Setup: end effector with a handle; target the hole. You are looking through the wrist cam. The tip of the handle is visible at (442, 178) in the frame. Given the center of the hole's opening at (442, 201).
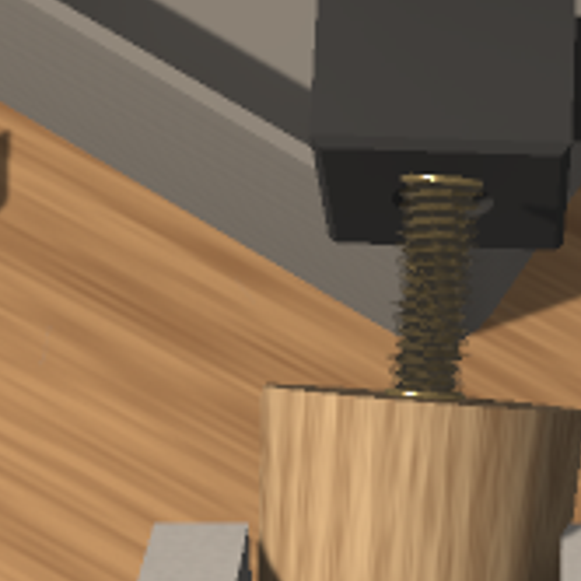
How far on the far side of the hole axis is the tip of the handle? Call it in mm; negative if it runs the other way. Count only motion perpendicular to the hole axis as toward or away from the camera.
-10.4
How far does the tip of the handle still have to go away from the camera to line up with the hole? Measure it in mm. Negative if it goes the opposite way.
10.4
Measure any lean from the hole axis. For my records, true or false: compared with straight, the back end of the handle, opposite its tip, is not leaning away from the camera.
False
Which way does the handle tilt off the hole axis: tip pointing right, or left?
Right
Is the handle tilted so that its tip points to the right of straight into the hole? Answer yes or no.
yes
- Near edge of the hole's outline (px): (443, 181)
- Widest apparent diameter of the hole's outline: 101 px
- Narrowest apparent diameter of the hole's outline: 37 px
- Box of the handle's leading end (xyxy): [401, 173, 484, 182]
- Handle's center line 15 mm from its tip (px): (425, 393)
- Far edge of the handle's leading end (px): (443, 181)
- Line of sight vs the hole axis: 69°
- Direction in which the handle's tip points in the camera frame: [0.08, -0.99, -0.07]
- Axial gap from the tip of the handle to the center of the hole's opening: 2.4 mm
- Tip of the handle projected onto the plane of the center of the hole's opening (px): (444, 145)
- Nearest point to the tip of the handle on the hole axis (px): (441, 231)
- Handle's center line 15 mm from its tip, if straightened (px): (433, 384)
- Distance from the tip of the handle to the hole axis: 10.4 mm
